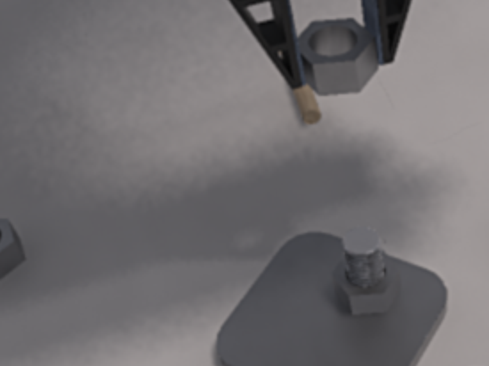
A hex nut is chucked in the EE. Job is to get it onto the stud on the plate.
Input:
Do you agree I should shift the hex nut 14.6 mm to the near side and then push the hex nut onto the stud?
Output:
No. Tilt the hex nut's upper end 2 degrees to the near side, pivoting on its lower end. Then make that move, and slide it straight on.
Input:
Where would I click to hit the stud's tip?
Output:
(361, 239)
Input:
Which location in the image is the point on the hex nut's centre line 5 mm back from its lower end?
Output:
(335, 54)
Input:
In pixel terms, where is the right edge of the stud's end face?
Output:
(379, 237)
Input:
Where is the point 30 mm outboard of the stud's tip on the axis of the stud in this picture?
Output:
(348, 152)
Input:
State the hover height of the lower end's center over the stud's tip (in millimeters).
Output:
40.6 mm
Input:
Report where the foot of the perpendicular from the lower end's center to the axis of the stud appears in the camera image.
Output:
(343, 115)
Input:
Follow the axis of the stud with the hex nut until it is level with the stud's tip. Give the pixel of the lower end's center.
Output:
(356, 198)
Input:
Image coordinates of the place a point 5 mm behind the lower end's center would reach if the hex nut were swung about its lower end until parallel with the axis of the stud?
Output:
(336, 54)
